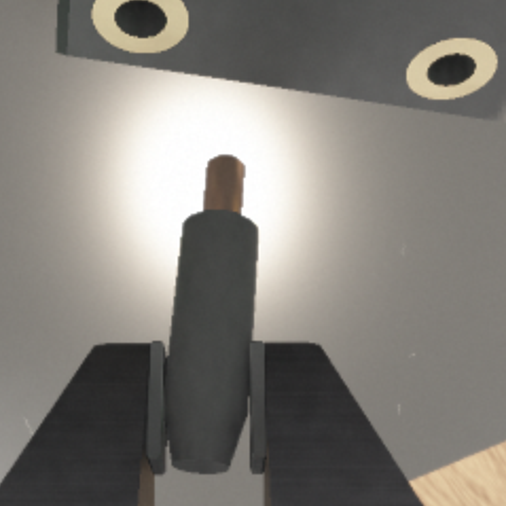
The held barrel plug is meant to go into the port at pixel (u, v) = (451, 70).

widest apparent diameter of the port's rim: 51 px
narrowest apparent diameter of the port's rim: 32 px
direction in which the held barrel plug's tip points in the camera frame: [0.06, -0.91, 0.40]
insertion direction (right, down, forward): [-0.01, -0.92, 0.40]
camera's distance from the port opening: 10.9 cm
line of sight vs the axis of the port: 50.4°
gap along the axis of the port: 2.0 mm
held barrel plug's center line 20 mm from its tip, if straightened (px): x=226, y=291
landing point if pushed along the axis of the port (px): x=226, y=149
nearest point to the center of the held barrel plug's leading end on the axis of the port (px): x=453, y=83
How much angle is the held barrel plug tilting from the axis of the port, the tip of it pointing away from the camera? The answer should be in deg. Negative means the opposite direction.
0.7
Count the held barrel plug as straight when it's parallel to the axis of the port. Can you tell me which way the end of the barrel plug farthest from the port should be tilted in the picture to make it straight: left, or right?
Right
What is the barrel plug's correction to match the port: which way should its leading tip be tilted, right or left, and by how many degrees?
Left, 4.1 degrees
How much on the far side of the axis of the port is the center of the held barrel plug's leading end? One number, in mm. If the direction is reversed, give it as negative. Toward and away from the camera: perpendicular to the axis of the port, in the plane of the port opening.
11.8
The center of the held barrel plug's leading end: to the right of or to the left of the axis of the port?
left
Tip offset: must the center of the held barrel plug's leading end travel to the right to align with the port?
yes
